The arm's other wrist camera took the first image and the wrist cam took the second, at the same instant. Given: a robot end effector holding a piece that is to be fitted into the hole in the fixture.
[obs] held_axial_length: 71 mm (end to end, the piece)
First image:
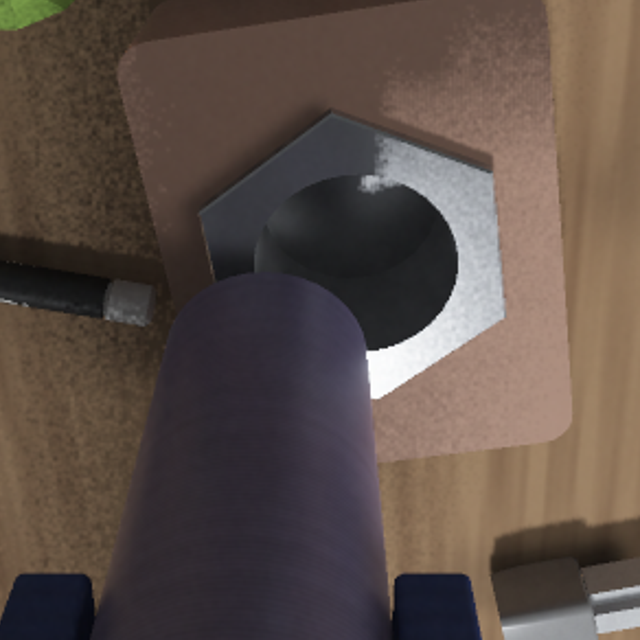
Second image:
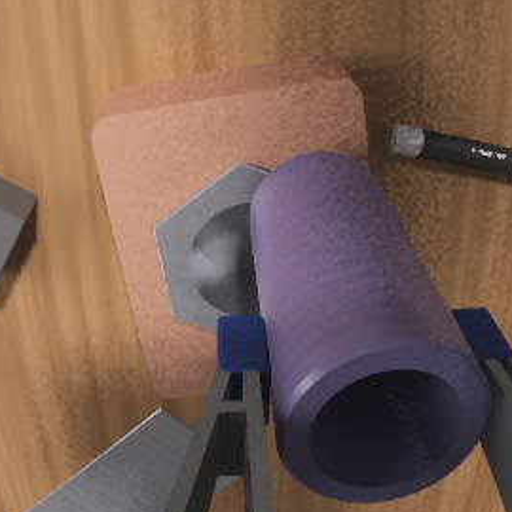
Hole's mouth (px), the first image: (356, 267)
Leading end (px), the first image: (266, 359)
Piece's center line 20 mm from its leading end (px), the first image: (258, 453)
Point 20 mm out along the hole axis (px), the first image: (363, 347)
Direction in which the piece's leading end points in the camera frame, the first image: [0.00, -0.36, 0.93]
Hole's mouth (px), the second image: (254, 262)
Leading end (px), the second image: (318, 216)
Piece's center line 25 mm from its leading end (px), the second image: (336, 271)
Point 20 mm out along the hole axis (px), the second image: (260, 307)
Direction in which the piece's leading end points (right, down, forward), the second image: [0.04, -0.38, 0.92]
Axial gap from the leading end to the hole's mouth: 4.2 mm
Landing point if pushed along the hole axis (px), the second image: (315, 208)
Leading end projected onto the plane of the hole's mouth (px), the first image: (267, 342)

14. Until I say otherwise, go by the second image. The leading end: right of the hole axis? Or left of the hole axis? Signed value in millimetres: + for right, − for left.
16.5

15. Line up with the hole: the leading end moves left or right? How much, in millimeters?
16.5 mm left

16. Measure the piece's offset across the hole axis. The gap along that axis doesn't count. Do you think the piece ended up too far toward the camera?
Yes

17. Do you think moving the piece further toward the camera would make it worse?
Yes

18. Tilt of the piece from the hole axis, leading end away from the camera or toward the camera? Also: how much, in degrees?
0 degrees
